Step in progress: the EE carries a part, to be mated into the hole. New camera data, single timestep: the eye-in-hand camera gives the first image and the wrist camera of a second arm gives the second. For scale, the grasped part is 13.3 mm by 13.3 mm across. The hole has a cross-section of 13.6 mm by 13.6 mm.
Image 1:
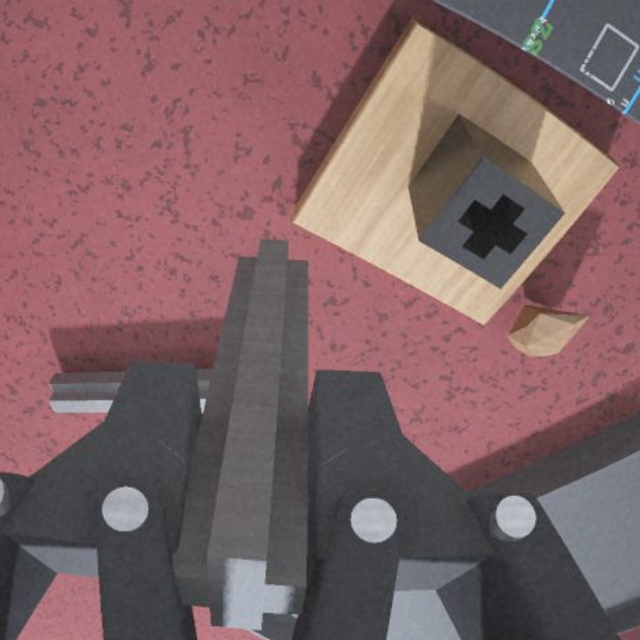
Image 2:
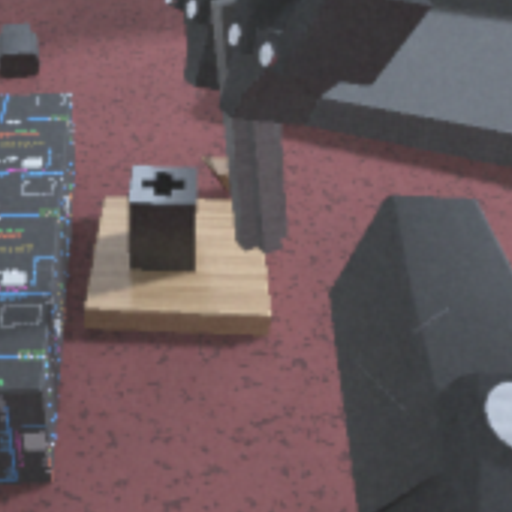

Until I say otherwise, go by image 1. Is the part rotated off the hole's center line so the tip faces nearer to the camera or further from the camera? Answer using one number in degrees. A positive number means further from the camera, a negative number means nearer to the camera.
5
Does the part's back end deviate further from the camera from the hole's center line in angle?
No
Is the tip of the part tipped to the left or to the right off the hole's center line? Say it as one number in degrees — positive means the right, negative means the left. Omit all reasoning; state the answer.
-5
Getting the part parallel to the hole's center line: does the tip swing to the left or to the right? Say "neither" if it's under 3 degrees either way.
Right
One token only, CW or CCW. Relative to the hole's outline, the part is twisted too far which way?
CCW
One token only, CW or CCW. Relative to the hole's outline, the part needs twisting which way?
CW
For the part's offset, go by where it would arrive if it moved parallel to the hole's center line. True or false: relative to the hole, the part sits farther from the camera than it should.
True
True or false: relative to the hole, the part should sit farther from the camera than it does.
False
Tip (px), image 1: (272,271)
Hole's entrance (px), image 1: (493,227)
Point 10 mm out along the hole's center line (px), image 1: (504,254)
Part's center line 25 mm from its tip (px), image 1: (264,342)
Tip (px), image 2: (261,239)
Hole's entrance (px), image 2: (163,184)
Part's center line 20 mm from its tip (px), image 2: (256,178)
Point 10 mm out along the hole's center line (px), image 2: (163,157)
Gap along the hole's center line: 5 mm
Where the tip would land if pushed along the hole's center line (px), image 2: (260,252)
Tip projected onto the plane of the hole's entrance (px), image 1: (275,258)
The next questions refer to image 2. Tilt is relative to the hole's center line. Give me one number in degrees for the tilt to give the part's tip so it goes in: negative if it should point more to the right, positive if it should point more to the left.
+7°
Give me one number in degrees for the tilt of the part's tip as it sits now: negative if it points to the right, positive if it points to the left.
-7°
